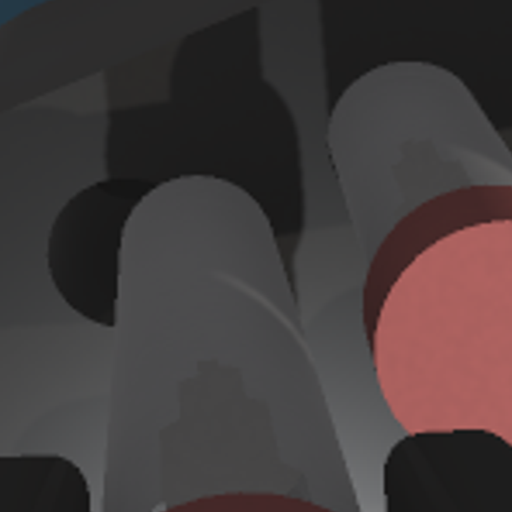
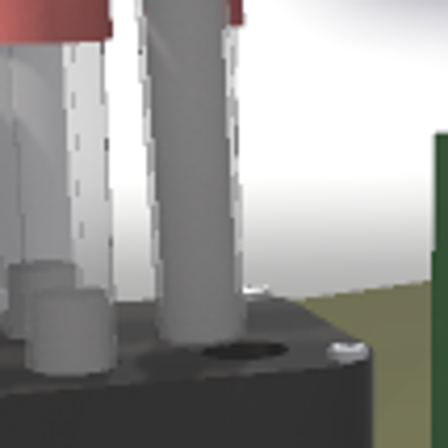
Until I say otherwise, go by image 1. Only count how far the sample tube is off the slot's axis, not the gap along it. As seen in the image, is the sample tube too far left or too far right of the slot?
Too far right
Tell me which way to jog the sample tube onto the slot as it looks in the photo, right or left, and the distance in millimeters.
Left, 6.3 millimeters
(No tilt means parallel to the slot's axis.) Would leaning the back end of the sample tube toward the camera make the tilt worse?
Yes
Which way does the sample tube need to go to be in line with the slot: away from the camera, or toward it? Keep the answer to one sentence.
It needs to go away from the camera.
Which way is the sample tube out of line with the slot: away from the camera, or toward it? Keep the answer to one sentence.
It is out of line toward the camera.
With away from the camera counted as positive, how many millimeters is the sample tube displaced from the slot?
-1.3 mm
